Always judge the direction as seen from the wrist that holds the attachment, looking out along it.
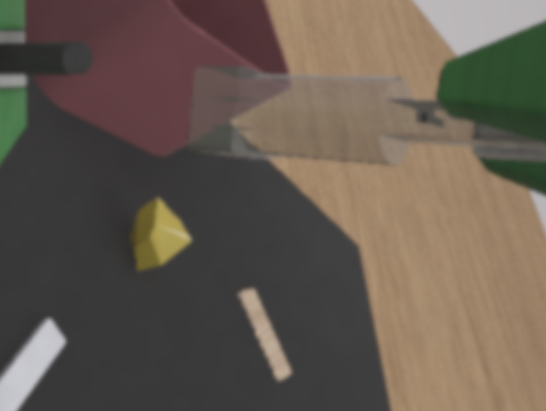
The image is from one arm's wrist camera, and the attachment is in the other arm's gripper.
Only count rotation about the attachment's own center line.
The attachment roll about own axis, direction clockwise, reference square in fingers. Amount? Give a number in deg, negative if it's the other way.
-16
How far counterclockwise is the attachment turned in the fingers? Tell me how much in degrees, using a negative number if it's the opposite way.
16
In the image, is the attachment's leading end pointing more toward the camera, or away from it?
Away
